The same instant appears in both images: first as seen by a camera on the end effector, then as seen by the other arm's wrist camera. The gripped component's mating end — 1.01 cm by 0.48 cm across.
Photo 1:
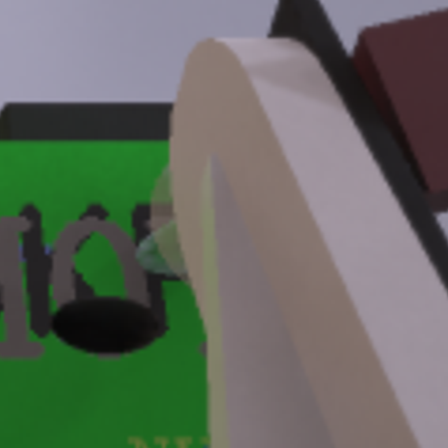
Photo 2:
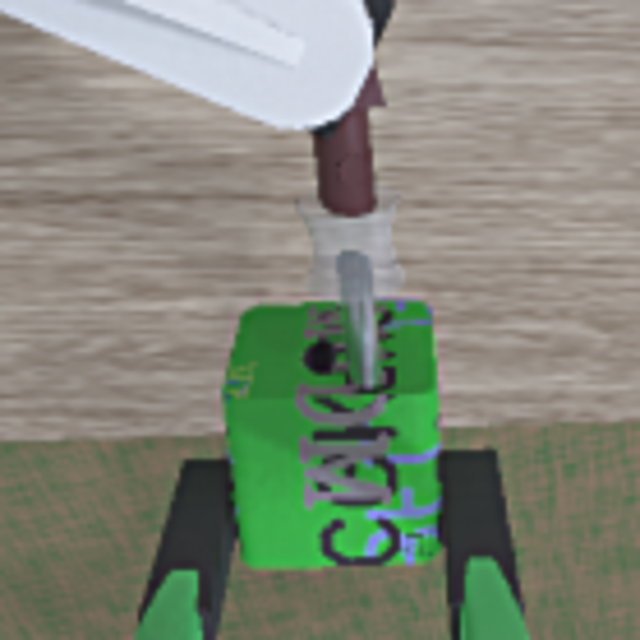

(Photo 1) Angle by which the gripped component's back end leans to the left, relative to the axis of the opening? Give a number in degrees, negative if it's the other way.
0.0
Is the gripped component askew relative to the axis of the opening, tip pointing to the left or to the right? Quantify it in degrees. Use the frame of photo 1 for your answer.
0.0°
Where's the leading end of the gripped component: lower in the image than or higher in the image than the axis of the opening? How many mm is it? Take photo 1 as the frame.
7.1 mm higher
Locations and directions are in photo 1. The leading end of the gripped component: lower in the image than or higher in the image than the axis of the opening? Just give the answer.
Higher
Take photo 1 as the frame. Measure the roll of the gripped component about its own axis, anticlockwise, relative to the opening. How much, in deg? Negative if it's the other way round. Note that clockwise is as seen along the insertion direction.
13.0
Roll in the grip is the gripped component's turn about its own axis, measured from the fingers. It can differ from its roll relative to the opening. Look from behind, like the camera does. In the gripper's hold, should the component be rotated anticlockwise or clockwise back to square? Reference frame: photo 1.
It should be rotated clockwise by 13.0 degrees.
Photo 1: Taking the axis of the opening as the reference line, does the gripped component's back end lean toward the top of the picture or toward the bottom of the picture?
Down
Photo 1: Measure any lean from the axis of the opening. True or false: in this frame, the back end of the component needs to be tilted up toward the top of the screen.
True
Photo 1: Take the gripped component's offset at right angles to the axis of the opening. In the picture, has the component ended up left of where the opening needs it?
No
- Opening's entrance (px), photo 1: [105, 325]
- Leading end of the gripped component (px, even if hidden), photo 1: [183, 247]
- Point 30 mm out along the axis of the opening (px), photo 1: [204, 265]
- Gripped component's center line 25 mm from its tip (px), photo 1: [277, 199]
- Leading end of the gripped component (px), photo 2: [364, 372]
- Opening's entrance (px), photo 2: [320, 356]
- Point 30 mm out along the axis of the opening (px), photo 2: [307, 171]
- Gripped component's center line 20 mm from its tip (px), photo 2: [352, 246]
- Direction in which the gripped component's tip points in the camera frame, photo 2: [0.08, 0.89, 0.44]
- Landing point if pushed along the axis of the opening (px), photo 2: [364, 380]
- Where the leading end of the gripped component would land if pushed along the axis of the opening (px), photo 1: [179, 250]
